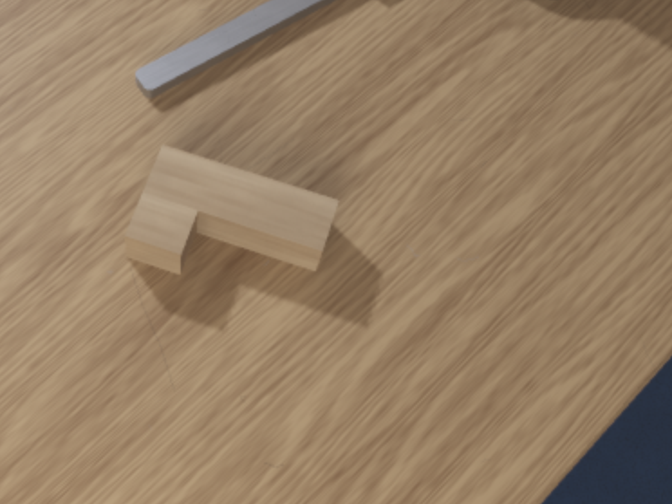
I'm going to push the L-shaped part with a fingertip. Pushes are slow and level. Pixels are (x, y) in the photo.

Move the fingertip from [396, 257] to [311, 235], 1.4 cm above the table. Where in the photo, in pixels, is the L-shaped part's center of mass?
[222, 213]

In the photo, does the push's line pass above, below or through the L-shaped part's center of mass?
Through it

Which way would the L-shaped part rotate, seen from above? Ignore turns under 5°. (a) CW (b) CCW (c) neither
c
